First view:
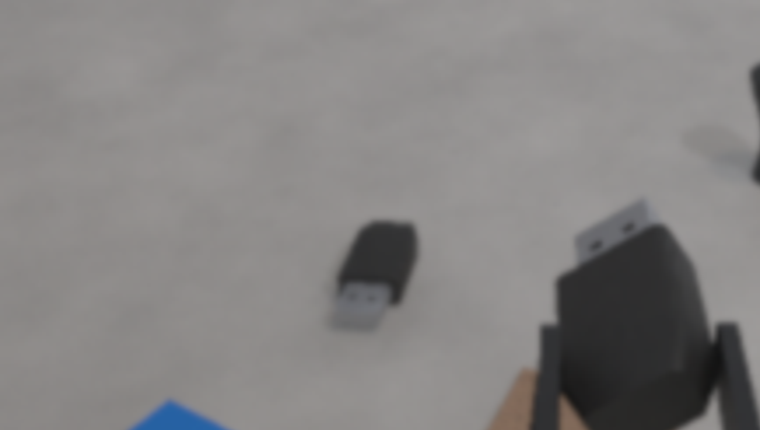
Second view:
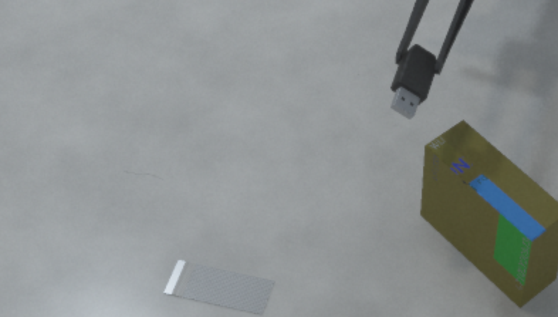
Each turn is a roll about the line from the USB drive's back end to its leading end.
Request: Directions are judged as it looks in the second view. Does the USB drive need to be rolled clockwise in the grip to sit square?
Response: No
